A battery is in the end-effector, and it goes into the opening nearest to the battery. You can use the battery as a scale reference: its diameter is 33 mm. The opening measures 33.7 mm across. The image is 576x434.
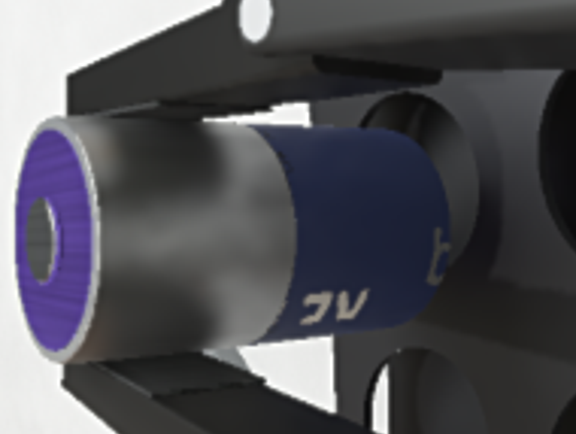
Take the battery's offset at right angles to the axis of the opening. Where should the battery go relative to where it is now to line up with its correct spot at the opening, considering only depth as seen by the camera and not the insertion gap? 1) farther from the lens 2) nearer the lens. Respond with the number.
1
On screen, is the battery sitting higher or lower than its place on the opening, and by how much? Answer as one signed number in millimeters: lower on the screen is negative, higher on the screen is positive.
-6.6 mm
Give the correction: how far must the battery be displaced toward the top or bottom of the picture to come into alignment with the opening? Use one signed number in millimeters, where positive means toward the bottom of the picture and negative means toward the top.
-6.6 mm
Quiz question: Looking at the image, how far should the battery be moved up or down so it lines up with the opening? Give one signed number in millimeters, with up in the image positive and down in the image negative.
+6.6 mm
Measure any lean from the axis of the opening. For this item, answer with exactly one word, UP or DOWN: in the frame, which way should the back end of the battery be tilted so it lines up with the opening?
DOWN
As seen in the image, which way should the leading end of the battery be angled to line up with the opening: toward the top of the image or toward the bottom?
top
